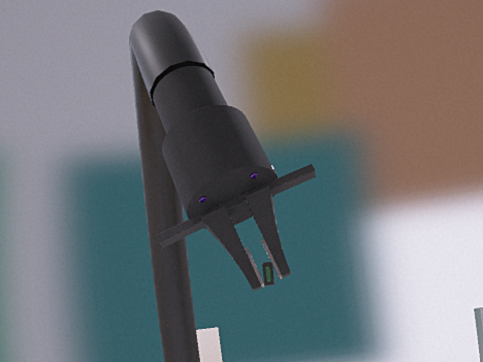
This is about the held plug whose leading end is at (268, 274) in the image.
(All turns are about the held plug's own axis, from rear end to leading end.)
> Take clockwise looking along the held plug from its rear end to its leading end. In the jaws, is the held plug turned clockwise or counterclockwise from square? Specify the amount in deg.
counterclockwise, 18 degrees
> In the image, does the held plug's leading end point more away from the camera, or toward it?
toward
